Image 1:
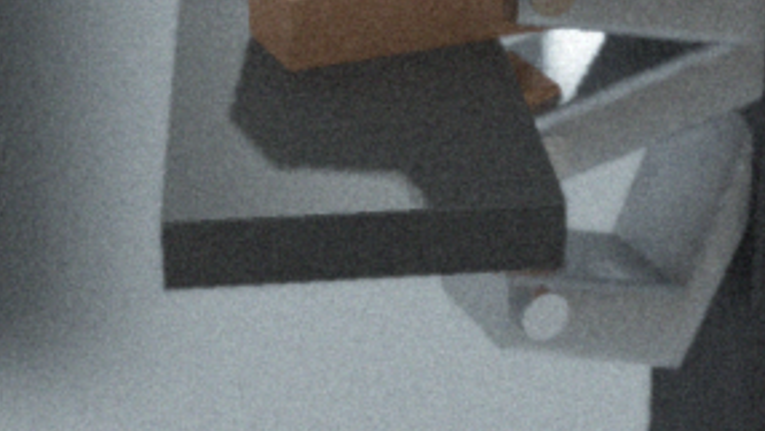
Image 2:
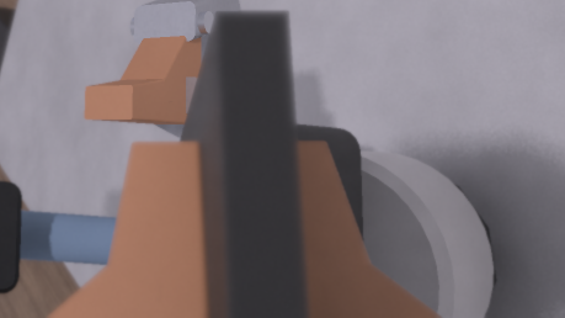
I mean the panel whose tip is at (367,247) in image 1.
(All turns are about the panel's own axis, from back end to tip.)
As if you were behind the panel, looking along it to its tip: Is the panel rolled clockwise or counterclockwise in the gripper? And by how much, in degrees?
0 degrees
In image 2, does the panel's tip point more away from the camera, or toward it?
away
